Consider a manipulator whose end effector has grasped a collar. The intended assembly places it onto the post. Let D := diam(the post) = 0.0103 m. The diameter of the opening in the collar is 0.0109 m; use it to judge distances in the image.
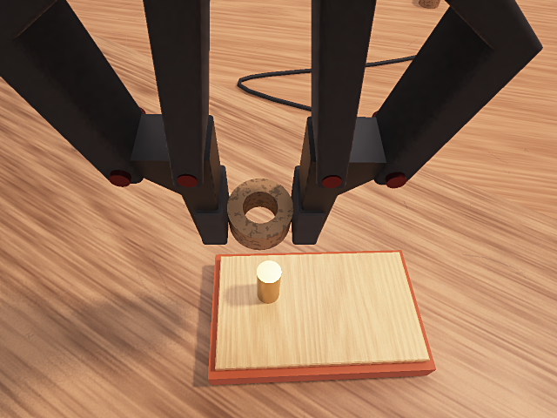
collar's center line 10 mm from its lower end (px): [260, 208]
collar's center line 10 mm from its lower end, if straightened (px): [259, 203]
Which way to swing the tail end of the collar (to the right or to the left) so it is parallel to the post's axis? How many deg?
1° left
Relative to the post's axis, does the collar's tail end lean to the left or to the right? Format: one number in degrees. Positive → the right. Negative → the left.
1
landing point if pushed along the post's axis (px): [259, 270]
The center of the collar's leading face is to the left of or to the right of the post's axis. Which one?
left
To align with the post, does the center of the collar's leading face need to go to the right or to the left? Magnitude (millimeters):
3.8 mm right
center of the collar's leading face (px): [259, 221]
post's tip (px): [269, 271]
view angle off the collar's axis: 24°
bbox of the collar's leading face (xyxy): [229, 194, 289, 250]
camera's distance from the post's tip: 15.4 cm
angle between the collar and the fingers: 6°
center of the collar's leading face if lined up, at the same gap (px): [271, 222]
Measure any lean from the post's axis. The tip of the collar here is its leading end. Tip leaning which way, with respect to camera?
Away from the camera.
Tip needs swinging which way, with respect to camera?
Toward the camera.
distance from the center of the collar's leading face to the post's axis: 3.9 mm
